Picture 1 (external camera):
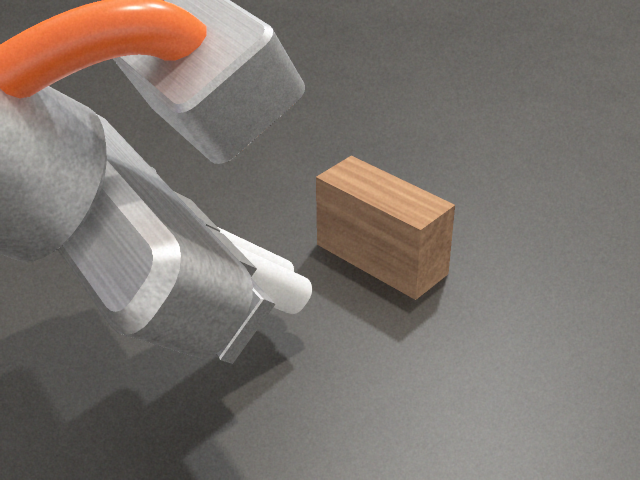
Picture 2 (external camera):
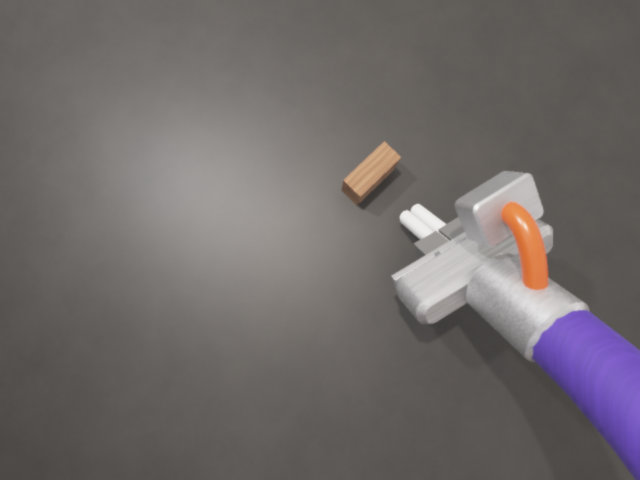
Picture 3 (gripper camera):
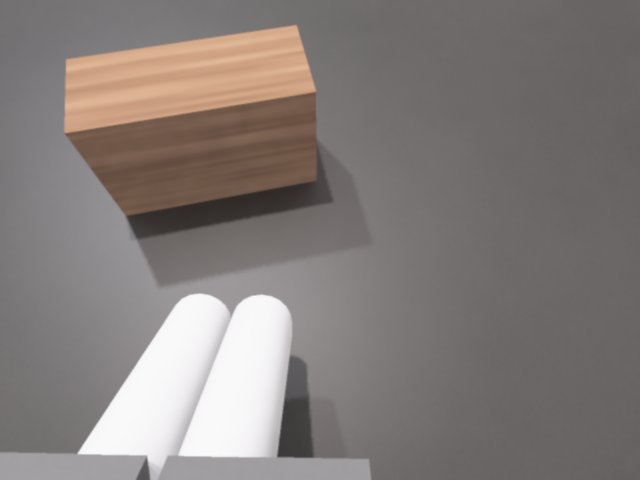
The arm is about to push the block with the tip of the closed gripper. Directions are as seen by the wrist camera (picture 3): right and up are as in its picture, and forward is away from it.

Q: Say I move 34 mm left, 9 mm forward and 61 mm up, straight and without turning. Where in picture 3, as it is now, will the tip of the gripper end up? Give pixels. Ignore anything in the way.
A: [85, 42]

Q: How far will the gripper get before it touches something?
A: About 40 mm

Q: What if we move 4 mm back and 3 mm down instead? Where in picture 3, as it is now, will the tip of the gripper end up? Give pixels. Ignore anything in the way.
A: [228, 347]
